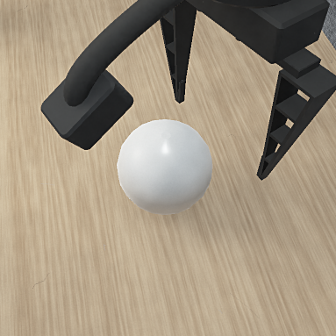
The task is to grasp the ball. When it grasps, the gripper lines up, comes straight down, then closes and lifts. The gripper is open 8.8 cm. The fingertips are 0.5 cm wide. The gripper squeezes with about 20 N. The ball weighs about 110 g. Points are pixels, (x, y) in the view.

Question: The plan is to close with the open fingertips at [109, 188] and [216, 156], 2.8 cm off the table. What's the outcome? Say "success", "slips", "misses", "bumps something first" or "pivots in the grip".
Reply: success
